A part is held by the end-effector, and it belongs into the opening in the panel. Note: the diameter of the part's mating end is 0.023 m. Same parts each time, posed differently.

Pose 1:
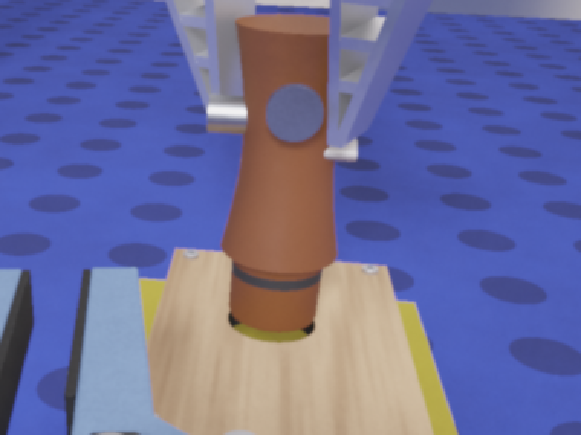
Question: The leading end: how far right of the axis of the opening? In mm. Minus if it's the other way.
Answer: -0.1
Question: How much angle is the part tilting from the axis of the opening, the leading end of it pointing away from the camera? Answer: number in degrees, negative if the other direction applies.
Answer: 0
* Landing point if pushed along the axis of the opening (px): (271,320)
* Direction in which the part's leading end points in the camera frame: [-0.03, 0.91, 0.42]

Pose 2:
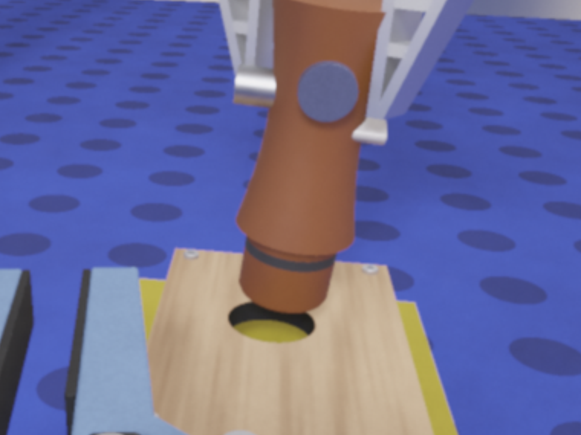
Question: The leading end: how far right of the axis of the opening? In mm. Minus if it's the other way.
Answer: +1.9
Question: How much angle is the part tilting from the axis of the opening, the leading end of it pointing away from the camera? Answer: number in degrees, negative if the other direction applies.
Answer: +3
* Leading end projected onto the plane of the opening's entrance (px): (278,322)
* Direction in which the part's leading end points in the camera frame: [-0.10, 0.87, 0.48]

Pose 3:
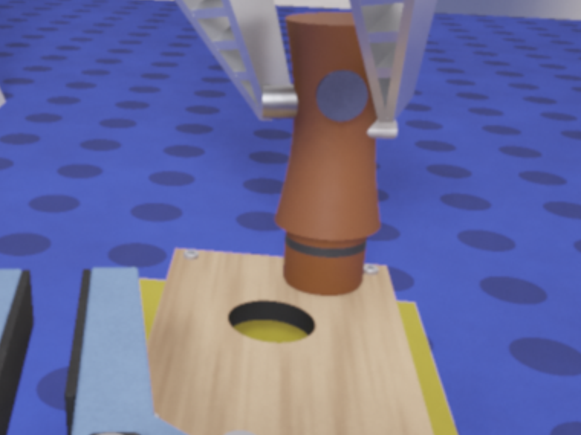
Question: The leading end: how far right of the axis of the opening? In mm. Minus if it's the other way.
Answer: +12.5
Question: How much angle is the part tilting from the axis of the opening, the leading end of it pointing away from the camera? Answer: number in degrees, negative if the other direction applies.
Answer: -1
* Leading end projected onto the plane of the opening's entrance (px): (321,282)
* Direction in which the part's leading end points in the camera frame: [0.01, 0.92, 0.40]

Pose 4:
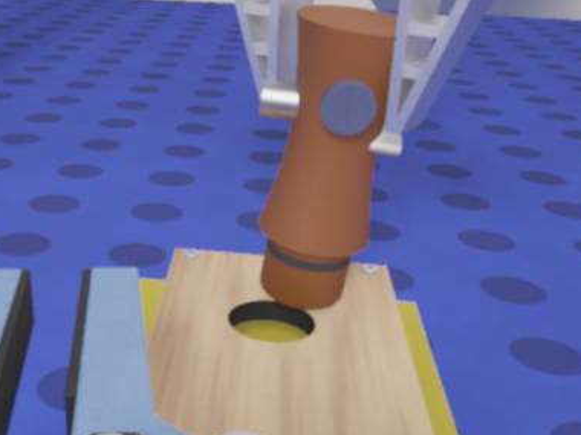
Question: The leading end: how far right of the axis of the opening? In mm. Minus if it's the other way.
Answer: +6.7
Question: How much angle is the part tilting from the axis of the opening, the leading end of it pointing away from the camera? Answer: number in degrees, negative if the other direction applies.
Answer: +4
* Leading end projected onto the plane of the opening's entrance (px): (298,299)
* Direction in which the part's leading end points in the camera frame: [-0.10, 0.87, 0.49]

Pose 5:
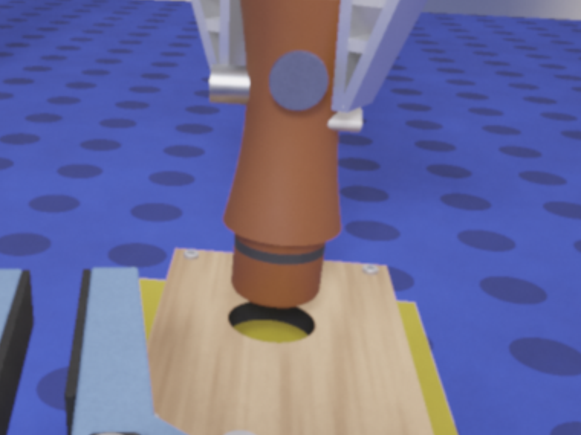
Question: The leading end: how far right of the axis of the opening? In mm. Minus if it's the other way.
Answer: 0.0
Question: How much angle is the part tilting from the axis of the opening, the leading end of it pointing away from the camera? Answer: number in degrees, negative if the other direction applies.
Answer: 0
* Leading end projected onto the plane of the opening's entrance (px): (271,320)
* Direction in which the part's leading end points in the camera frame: [-0.03, 0.91, 0.42]

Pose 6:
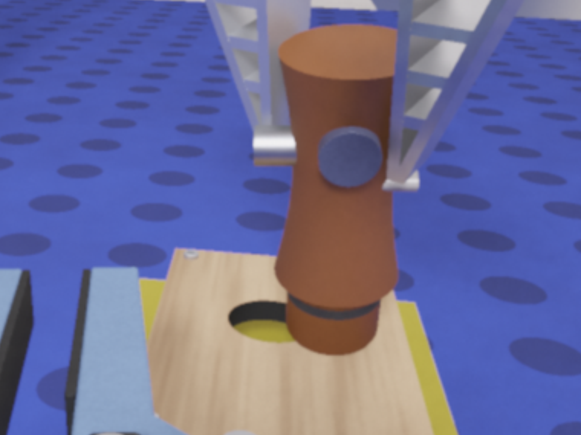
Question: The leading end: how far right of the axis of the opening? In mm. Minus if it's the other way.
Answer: +15.4
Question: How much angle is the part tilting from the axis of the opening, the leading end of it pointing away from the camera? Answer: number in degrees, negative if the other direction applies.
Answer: +12
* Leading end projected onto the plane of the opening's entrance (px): (329,335)
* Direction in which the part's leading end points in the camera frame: [0.07, 0.81, 0.58]

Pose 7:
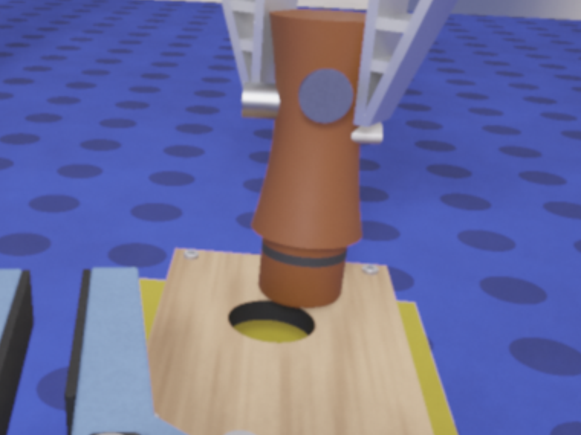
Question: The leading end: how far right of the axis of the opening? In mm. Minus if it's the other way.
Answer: +6.5
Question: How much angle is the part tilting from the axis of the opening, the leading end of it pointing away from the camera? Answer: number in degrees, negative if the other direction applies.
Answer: -3
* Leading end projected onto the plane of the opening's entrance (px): (298,299)
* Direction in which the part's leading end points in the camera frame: [-0.03, 0.92, 0.38]
